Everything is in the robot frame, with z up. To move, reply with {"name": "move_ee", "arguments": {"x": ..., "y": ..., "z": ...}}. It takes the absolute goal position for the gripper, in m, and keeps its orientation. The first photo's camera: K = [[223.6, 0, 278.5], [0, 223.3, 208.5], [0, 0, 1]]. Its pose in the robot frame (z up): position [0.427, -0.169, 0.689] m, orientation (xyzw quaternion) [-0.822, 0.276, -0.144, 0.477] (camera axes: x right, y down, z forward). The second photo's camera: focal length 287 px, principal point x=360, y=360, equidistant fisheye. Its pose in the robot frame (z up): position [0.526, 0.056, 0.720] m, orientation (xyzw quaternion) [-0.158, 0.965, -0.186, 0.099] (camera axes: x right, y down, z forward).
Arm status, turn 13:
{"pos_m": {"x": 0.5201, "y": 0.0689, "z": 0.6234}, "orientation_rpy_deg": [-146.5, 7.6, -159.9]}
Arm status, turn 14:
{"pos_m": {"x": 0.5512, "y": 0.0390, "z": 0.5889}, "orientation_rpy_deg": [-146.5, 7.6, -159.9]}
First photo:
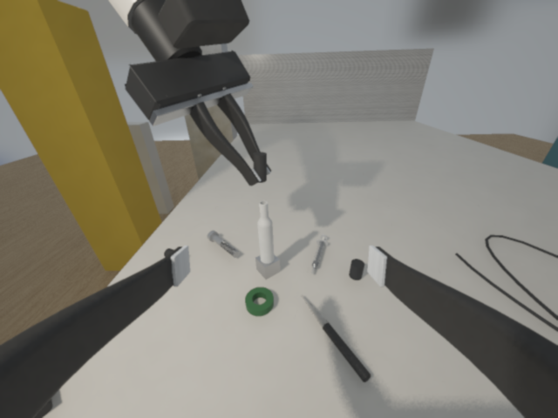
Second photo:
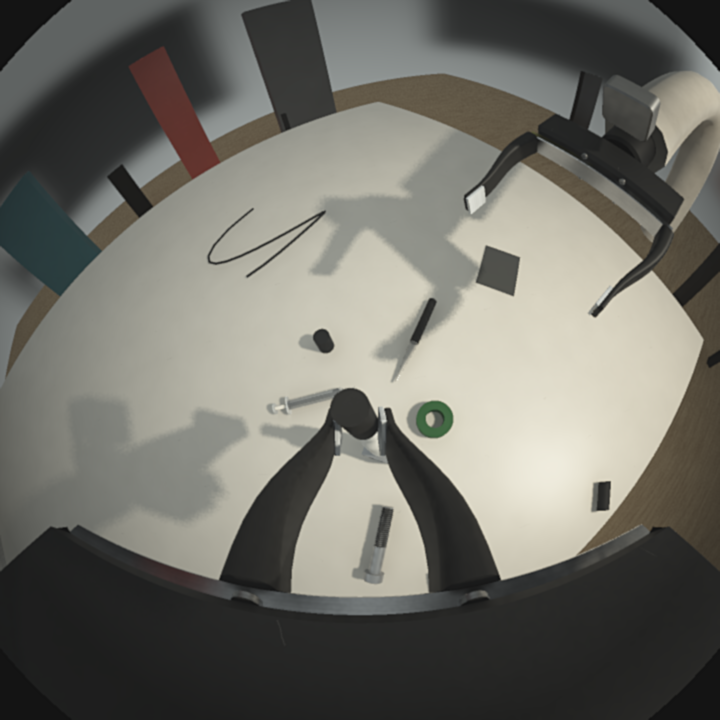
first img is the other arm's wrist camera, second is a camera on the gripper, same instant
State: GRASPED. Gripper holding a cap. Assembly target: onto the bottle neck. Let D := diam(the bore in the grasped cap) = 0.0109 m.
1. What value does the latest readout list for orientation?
[-146.5, 7.6, -159.9]

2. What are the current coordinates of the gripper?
{"x": 0.5512, "y": 0.0390, "z": 0.5889}
